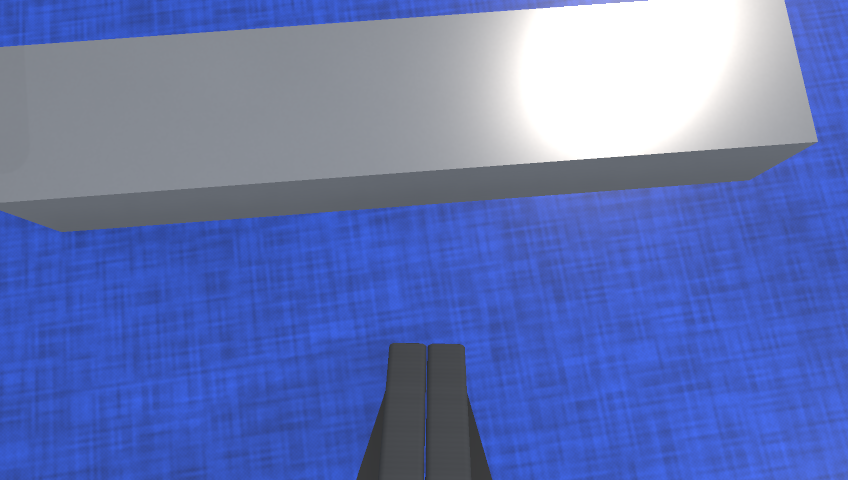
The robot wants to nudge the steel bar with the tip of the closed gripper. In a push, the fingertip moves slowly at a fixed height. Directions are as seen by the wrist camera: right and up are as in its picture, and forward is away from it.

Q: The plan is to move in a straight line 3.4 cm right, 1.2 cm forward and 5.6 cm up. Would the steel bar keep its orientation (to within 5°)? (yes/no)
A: no
